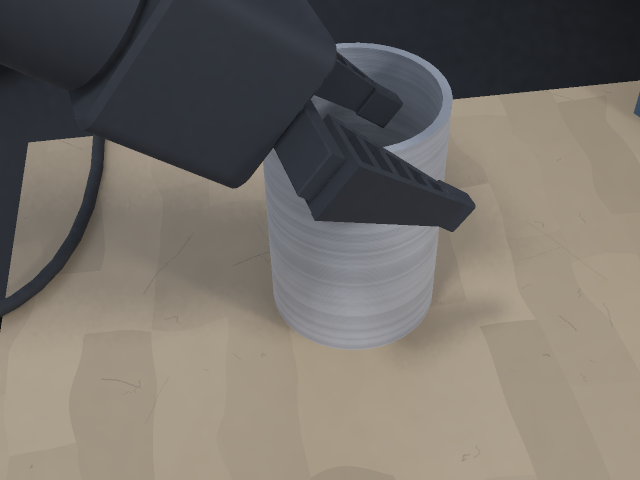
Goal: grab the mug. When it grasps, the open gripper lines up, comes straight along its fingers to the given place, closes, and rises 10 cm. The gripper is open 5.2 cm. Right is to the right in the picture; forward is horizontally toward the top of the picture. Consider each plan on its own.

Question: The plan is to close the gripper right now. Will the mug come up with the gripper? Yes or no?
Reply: Yes

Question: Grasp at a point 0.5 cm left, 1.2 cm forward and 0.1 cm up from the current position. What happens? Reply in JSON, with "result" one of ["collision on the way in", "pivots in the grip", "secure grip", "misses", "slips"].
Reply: {"result": "secure grip"}

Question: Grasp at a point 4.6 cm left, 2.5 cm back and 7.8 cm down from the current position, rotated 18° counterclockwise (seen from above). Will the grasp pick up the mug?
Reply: No

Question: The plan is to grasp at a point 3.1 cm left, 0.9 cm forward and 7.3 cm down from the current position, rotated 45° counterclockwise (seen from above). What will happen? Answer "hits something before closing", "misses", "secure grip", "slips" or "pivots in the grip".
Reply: hits something before closing

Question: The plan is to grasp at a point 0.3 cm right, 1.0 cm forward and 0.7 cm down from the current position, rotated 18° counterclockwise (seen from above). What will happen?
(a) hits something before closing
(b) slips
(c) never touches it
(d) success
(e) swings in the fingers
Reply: d
